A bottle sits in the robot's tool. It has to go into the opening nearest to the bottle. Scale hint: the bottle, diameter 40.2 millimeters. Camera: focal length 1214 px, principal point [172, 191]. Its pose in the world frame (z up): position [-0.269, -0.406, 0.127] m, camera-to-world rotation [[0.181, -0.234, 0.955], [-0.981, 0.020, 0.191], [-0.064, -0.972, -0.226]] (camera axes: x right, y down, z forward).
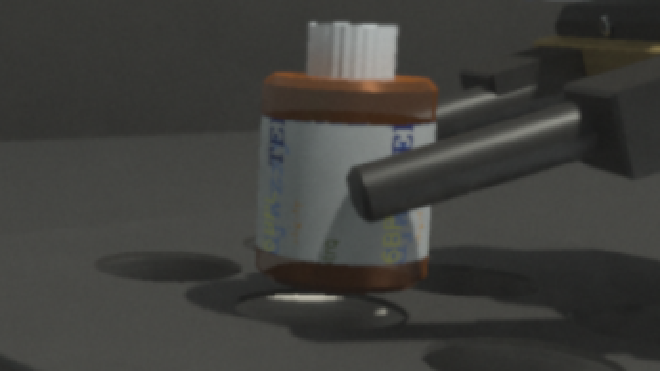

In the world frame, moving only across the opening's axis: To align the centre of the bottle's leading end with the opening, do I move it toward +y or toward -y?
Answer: +y
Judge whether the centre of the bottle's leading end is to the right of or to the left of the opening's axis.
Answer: right
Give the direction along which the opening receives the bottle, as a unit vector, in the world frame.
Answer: [-0.10, 0.08, -0.99]
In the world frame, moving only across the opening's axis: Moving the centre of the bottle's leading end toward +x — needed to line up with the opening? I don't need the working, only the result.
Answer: yes
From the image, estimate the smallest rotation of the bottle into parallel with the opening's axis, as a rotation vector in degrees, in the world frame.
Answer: [0, 0, 0]
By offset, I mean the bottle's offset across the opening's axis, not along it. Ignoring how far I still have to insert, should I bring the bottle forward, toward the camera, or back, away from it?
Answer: I should bring it back.
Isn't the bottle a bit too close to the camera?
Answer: Yes
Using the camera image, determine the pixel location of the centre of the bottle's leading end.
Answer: [339, 276]
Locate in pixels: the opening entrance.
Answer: [319, 307]
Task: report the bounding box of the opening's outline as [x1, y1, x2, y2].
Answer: [234, 288, 406, 330]
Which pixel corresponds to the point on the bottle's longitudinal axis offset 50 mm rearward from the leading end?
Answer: [350, 65]
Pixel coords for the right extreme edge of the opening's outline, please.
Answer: [406, 313]
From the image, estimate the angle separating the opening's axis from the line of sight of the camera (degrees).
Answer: 76°
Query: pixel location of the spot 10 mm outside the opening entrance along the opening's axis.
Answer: [321, 267]
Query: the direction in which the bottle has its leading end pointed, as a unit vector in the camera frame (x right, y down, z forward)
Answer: [-0.03, 0.99, 0.15]
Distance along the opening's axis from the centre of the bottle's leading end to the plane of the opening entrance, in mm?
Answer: 9.0 mm
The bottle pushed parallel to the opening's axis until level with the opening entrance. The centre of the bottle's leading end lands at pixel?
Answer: [337, 313]
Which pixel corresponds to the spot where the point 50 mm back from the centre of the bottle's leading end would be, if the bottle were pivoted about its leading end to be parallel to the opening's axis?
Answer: [350, 65]
